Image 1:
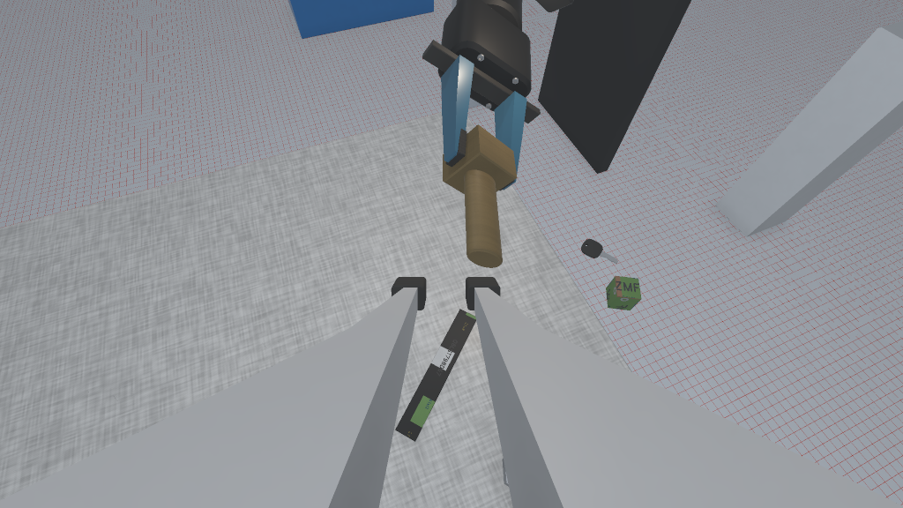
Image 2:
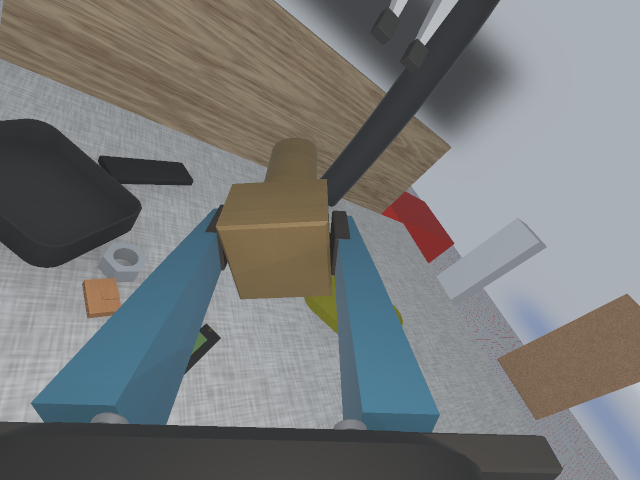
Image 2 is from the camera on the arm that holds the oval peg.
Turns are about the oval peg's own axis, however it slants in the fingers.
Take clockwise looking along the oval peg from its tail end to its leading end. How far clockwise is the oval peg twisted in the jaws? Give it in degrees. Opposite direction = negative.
-7
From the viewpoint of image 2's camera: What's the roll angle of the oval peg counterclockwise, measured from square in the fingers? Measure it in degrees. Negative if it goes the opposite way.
+7
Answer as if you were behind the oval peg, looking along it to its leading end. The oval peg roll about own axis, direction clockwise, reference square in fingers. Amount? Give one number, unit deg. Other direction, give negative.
-7
